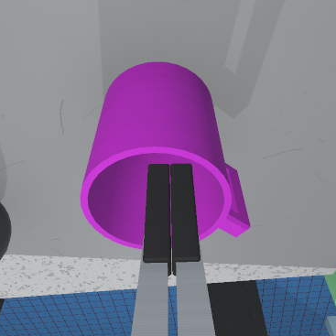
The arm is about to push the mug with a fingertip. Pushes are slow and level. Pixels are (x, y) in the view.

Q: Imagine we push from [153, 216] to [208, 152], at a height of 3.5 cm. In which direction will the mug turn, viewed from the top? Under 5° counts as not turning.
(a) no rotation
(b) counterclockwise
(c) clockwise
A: b
